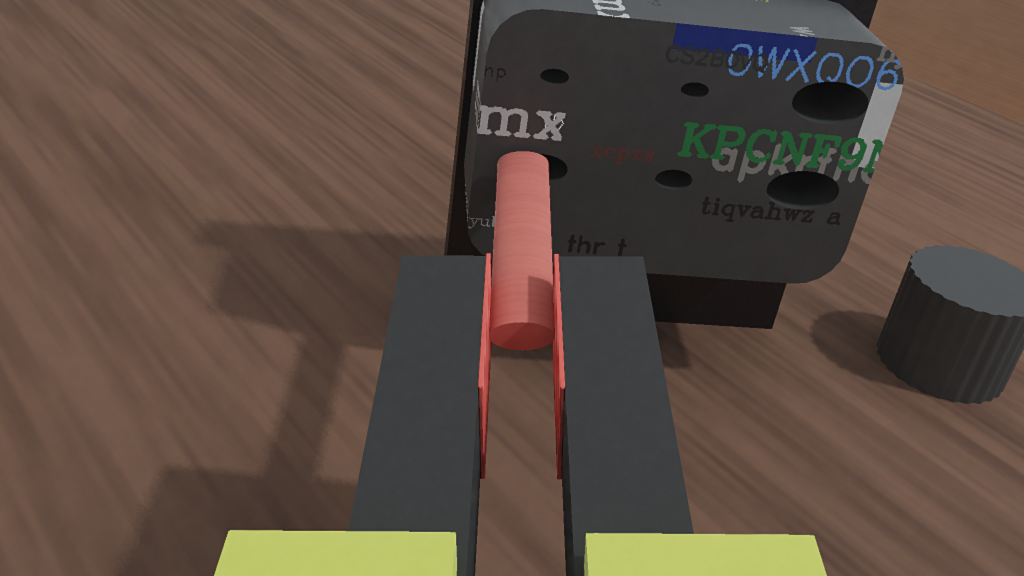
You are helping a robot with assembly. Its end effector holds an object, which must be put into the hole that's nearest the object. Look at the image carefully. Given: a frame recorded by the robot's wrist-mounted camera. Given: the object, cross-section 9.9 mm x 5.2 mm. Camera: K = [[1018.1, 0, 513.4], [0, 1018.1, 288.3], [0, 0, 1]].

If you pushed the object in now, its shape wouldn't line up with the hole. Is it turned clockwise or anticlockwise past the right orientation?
It's turned anticlockwise past it.

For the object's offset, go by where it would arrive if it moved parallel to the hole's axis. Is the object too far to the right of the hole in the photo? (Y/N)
N

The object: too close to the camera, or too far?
Too close

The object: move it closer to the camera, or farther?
Farther

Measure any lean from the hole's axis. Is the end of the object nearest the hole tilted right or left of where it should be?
right

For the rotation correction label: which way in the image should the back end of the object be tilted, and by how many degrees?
Right, 4°

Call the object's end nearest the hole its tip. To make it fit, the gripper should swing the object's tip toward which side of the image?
Left
